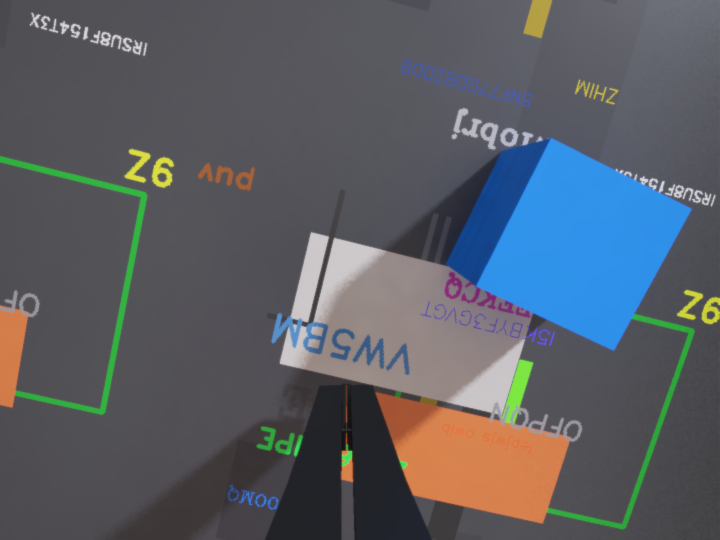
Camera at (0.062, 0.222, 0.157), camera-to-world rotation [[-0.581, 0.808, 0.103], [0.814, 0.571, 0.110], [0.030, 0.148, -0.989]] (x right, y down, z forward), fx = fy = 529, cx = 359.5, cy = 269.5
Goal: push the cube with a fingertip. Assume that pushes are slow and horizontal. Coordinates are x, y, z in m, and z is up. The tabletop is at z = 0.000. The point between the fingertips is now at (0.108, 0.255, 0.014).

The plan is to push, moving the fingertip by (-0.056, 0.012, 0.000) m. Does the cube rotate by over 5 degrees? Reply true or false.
true

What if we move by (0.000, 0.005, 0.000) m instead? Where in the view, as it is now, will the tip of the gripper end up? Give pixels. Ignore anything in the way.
(360, 401)
